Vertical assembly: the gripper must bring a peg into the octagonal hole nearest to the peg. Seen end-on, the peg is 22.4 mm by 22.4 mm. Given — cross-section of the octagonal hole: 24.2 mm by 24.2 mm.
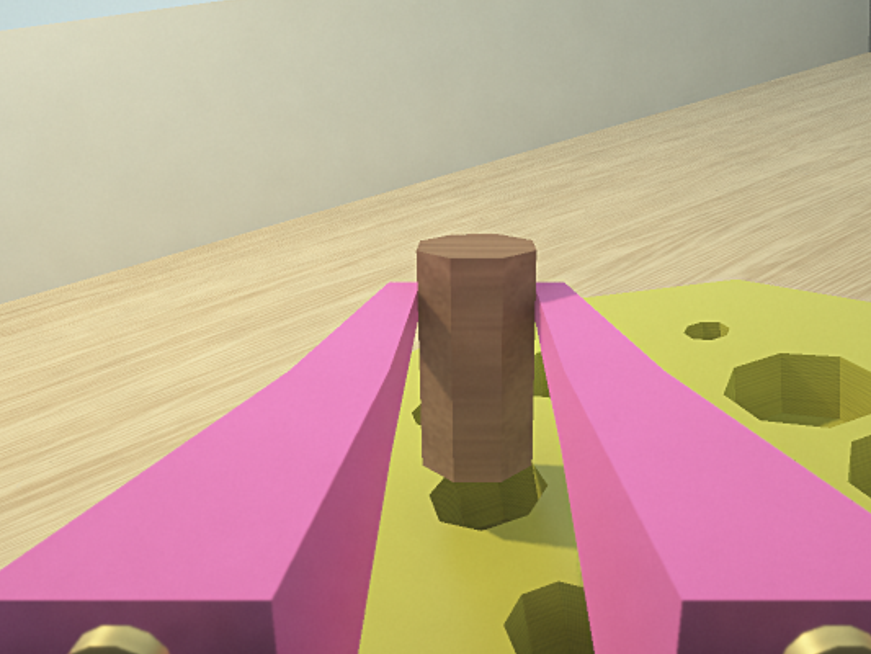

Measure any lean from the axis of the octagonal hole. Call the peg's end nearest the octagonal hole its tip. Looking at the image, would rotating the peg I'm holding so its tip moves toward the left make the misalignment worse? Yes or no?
Yes
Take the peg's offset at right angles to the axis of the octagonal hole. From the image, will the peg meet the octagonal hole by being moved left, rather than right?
No
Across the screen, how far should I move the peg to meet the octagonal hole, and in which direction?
1 mm to the right
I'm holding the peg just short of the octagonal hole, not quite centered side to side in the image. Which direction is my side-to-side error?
Leftward.
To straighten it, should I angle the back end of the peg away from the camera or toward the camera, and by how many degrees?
Toward the camera, 3.5 degrees
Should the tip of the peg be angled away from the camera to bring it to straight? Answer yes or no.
yes
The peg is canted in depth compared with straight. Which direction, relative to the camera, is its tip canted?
Toward the camera
